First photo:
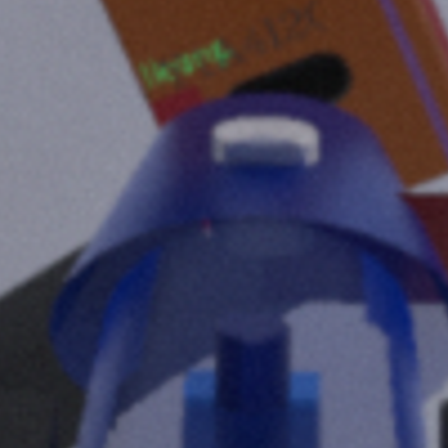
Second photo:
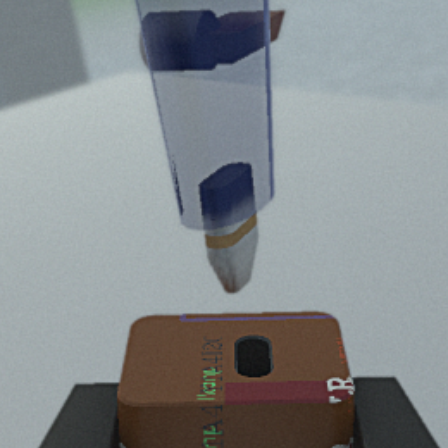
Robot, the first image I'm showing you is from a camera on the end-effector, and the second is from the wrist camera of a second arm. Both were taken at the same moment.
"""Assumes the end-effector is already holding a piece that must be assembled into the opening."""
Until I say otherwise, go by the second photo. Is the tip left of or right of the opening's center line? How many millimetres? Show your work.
Tip at (237, 285), opening at (253, 355)
Gap along the axis ≈ 8.0 mm
Pushed straight in, it lands at (239, 359)
Its miss has a component of 14.4 px left
Scale that way ≈ 9.97 px/mm
Offset = 14.4 / 9.97 = 1.4 mm
Answer: left, 1.4 mm
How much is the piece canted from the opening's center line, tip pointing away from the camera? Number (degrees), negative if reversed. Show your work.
Tip at (237, 285)
20 mm back along its center line: (215, 86)
If it were straight, that would be at (234, 86)
The difference has a component of 1.4 px away from the camera
At about 2.56 px/mm, that's 1.4 / 2.56 = 0.5 mm
Its rear end leans asin(0.5 / 20) = 1° that way, so its tip points toward the camera
Answer: -1
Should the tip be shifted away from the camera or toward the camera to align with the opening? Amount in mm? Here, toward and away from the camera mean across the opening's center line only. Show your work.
The second photo: tip at (237, 285), opening at (253, 355)
The first photo: tip at (269, 120), opening at (288, 92)
Let g be the gap along the axis, d the offset away from the second photo's camera, and s the offset to the right in the second photo
s ≈ -1.4 mm
In the second photo it looks 6.7 mm out along the axis: 0.88 g + 0.47 d = 6.7
In the first photo it looks -1.2 mm across the axis (right is positive): 0.93 d + 0.37 s = -1.2
Solving: g = 8.0 mm, d = -0.7 mm
Answer: away, 0.7 mm
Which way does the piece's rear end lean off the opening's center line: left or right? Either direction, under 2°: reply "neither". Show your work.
Tip at (237, 285)
20 mm back along its center line: (215, 86)
If it were straight, that would be at (234, 86)
The difference has a component of 19.2 px left
At about 10.78 px/mm, that's 19.2 / 10.78 = 1.8 mm
Its rear end leans asin(1.8 / 20) = 5° that way, so its tip points right
Answer: left
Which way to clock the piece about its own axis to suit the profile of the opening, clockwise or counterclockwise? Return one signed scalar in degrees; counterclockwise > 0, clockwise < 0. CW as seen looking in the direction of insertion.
24
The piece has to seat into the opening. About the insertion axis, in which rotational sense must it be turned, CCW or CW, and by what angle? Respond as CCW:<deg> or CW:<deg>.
CCW:24
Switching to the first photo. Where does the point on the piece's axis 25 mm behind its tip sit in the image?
(263, 245)
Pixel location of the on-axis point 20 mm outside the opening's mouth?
(289, 211)
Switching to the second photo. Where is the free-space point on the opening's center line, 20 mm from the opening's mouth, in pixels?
(251, 166)
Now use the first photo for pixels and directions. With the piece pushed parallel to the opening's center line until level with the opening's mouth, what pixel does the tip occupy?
(270, 76)
